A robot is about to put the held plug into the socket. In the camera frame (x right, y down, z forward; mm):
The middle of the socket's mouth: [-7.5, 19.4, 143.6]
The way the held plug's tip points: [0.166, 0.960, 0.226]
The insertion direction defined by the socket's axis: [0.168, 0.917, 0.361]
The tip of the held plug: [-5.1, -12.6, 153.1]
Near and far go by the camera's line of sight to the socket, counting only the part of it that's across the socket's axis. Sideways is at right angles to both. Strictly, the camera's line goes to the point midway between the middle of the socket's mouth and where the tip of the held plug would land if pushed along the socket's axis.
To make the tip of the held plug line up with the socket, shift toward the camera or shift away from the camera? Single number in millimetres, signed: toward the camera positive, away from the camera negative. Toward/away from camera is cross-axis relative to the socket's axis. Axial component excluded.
19.6
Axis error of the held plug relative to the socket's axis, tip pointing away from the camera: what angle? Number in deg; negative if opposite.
-8.1
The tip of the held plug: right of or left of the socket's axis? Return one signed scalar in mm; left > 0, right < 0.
-9.1
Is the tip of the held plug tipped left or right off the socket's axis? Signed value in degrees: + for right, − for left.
-0.9
